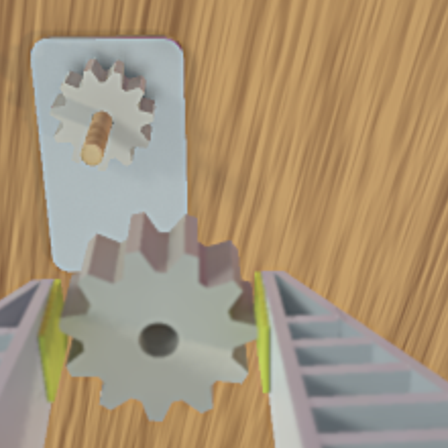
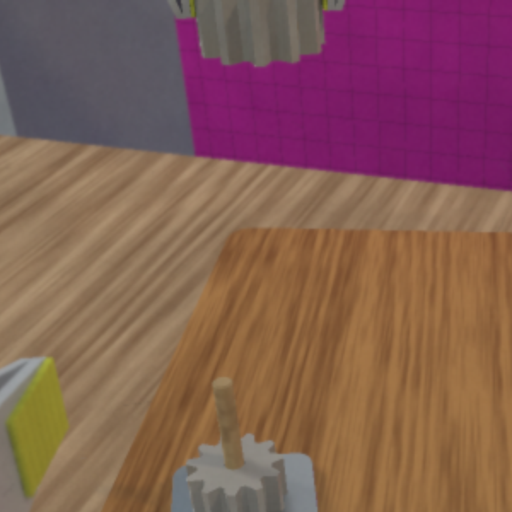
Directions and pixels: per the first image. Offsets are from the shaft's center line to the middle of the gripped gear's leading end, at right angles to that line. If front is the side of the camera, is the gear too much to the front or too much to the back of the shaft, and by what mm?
Too much to the front, 10.4 mm.
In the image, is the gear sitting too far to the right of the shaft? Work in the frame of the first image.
Yes
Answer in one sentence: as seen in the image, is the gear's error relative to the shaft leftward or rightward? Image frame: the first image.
Its error is rightward.
